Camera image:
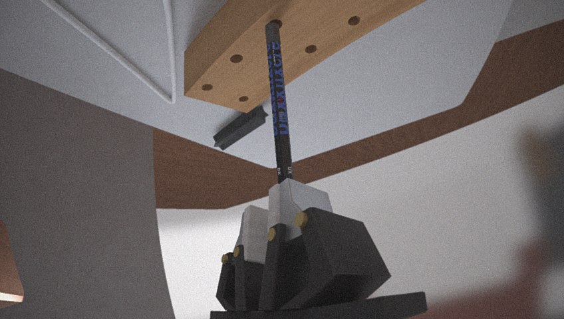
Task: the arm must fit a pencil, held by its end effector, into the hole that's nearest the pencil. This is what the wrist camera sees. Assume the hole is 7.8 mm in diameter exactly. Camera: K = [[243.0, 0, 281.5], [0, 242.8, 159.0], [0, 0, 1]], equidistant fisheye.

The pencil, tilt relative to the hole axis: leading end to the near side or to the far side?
near side
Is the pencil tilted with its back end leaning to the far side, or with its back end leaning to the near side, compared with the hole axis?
far side
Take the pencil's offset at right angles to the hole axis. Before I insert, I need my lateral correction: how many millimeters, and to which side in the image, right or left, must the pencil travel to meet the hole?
1.8 mm, right
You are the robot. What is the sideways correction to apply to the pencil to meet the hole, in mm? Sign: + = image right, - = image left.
+1.8 mm
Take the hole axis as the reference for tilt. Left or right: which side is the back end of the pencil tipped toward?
Left
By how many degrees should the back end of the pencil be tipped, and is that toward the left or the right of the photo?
8°, toward the right.
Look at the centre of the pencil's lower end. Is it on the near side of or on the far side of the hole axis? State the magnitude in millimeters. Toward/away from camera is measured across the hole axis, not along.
2.1 mm to the near side
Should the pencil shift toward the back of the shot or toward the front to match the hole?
Toward the back
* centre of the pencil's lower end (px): (271, 25)
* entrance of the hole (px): (275, 24)
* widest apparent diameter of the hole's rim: 15 px
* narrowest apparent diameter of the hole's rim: 10 px
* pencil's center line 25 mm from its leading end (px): (275, 65)
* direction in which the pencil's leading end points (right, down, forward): [-0.09, -0.99, 0.12]
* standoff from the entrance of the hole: 1.9 mm
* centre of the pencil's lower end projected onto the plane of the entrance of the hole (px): (271, 23)
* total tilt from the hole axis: 13°
